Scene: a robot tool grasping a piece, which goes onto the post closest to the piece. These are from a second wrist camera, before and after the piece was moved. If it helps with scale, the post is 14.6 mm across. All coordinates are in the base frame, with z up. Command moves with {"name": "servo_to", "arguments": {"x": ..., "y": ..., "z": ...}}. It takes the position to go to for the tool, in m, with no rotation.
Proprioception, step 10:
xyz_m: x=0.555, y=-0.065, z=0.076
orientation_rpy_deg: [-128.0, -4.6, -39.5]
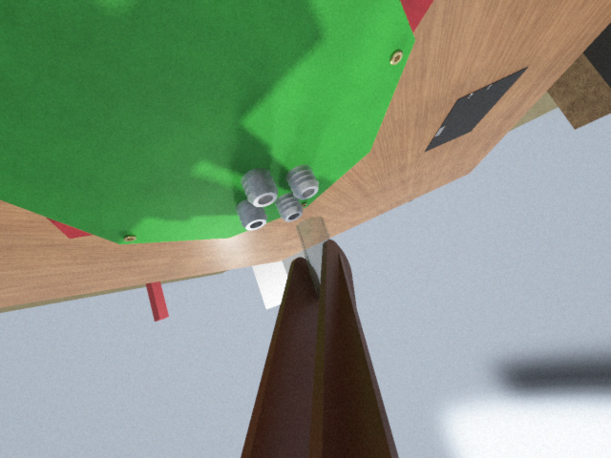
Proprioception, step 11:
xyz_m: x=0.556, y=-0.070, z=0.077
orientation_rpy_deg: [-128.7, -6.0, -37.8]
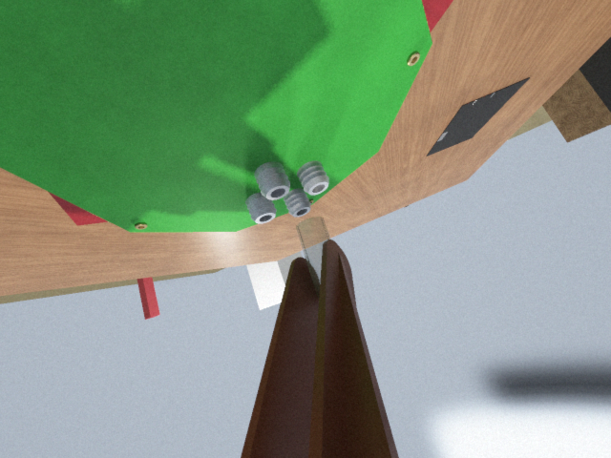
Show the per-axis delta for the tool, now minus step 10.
x=0.001, y=-0.005, z=0.001
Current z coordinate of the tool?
0.077 m
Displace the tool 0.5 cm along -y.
{"name": "servo_to", "arguments": {"x": 0.556, "y": -0.075, "z": 0.077}}
